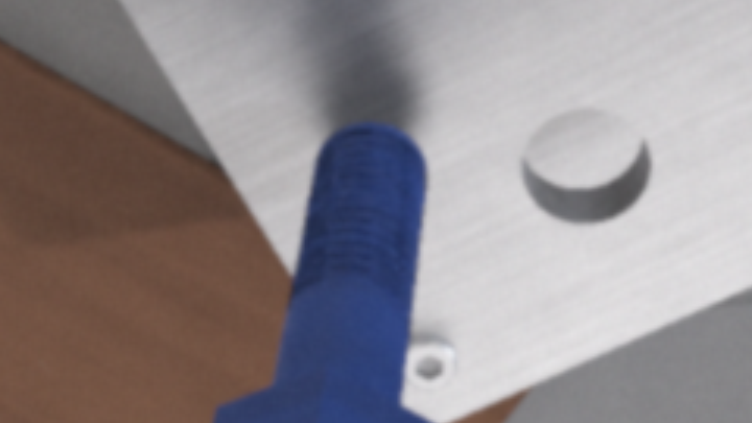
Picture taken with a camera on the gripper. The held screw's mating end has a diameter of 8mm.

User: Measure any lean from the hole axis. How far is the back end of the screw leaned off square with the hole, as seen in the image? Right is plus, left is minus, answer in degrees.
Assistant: -5°

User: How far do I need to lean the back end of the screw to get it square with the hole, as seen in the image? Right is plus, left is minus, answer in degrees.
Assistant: 5°

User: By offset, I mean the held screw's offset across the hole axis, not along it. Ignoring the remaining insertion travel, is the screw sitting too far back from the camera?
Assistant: No.

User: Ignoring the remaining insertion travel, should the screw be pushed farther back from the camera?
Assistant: Yes.

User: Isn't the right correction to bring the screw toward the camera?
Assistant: No

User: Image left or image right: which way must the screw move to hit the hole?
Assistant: Image right

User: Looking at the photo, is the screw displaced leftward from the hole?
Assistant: Yes

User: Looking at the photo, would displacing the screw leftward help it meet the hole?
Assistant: No

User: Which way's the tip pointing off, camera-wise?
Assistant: Toward the camera.
